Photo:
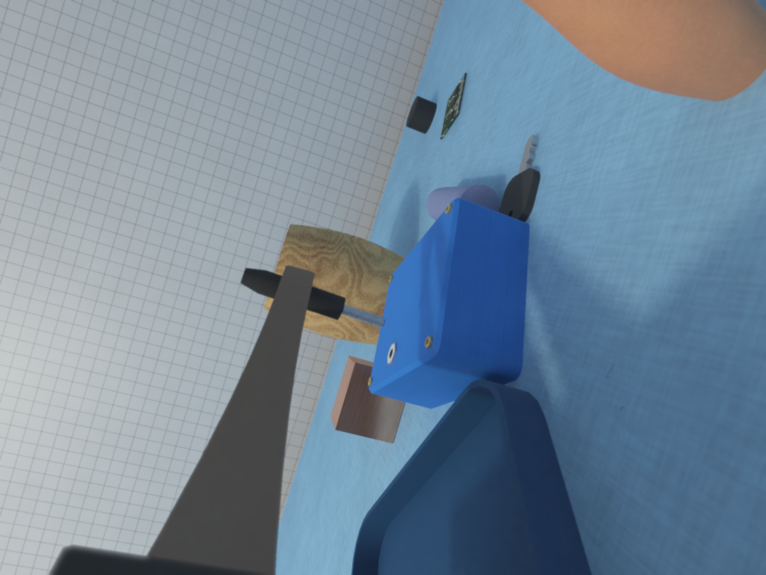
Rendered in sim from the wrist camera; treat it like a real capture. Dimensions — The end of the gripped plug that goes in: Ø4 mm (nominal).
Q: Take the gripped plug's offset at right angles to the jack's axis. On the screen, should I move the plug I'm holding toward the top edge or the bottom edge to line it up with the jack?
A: bottom
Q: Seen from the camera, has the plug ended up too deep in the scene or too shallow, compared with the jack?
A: Too shallow
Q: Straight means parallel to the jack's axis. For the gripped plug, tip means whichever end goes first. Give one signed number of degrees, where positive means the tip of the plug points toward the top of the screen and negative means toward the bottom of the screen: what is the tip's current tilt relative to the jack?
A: -2
